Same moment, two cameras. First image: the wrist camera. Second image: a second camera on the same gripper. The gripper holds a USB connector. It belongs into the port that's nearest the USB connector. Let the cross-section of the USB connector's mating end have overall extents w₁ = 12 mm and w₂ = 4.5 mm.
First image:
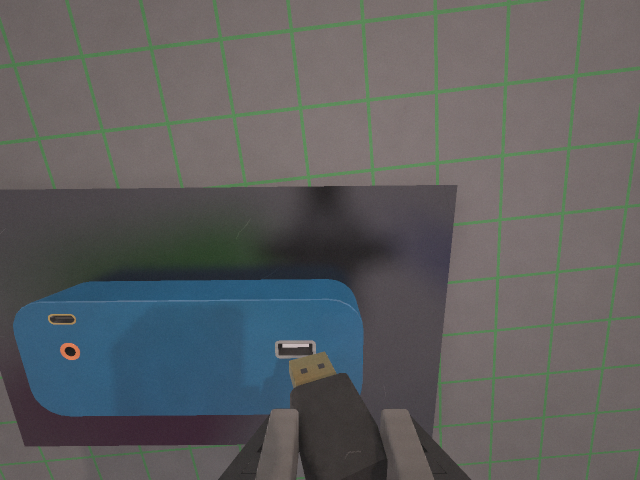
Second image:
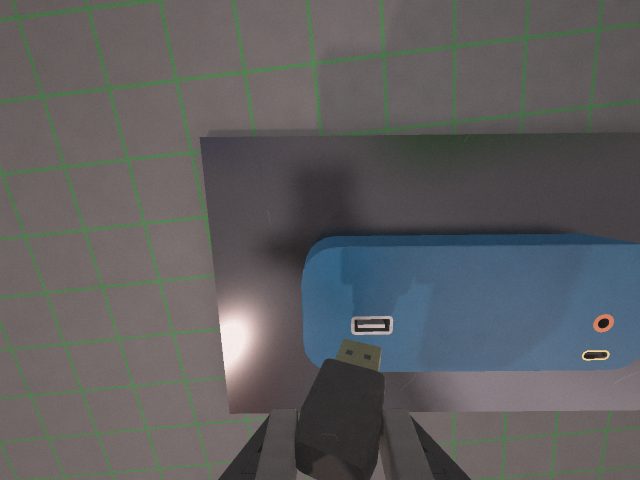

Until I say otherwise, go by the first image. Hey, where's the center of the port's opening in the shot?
[295, 349]
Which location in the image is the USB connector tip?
[307, 361]
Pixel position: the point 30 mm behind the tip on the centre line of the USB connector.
[350, 468]
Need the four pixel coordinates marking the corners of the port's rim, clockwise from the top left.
[277, 343], [312, 343], [312, 355], [278, 355]
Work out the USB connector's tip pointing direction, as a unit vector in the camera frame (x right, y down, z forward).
[-0.35, -0.17, 0.92]
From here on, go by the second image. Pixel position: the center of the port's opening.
[372, 325]
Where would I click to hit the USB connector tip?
[361, 348]
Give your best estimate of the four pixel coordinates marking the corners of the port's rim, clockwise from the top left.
[354, 319], [389, 318], [389, 331], [354, 331]
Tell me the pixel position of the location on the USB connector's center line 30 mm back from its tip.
[332, 451]
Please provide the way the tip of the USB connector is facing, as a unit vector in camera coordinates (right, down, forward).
[0.35, -0.19, 0.92]
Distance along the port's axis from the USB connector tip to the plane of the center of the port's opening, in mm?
8.6 mm
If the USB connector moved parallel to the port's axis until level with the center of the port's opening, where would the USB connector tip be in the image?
[357, 331]
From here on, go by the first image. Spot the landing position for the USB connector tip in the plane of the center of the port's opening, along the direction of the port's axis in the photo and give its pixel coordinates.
[309, 343]
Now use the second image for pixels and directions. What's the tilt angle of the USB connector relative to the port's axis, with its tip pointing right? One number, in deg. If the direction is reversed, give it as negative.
19
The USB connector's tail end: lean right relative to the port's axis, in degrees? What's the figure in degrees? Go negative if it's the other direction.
-19
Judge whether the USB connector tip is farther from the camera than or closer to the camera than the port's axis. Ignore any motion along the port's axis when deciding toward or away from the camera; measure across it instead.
Farther
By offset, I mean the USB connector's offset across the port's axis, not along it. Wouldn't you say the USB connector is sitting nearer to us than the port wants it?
No
